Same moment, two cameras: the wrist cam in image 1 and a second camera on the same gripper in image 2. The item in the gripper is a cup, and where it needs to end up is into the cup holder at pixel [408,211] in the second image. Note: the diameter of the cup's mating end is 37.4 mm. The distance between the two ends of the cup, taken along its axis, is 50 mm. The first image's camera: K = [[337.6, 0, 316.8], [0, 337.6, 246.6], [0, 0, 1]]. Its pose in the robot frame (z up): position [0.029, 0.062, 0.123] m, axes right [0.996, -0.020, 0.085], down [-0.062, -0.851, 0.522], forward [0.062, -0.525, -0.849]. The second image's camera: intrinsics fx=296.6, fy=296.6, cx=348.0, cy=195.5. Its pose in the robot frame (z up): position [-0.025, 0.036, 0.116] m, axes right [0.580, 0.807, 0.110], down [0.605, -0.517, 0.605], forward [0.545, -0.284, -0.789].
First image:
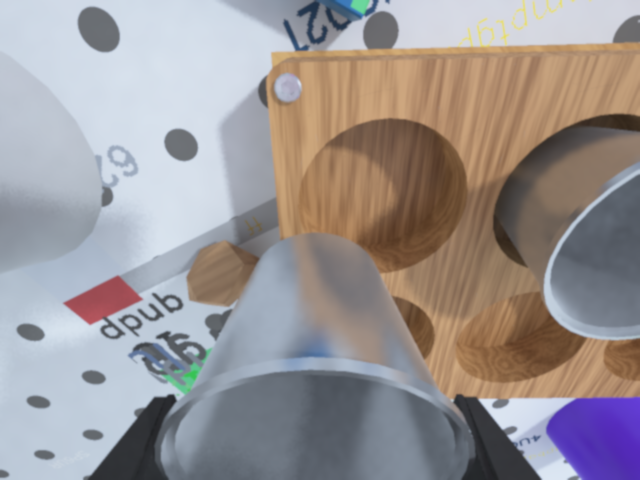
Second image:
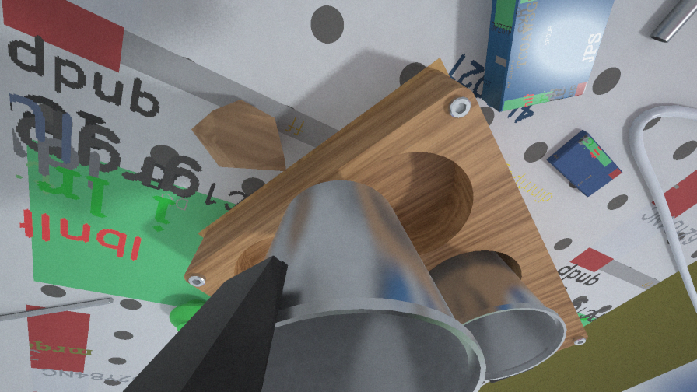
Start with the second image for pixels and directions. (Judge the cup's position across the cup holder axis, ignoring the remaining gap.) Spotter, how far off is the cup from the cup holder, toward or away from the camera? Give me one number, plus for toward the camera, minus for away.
+11.3 mm
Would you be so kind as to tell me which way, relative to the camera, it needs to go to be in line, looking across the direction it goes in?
Away from the camera
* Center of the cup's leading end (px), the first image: (316, 287)
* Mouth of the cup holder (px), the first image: (381, 206)
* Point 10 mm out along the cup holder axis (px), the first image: (387, 221)
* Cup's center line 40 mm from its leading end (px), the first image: (315, 417)
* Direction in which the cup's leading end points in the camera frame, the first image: [0.00, -0.53, 0.85]
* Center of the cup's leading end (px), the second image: (339, 228)
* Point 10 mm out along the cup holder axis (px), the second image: (414, 227)
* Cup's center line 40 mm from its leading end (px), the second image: (345, 345)
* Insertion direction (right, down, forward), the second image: [-0.06, -0.55, 0.83]
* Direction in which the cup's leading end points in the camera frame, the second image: [-0.06, -0.55, 0.83]
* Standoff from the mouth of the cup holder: 15.2 mm
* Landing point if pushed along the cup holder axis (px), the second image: (338, 202)
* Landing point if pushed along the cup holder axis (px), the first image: (316, 259)
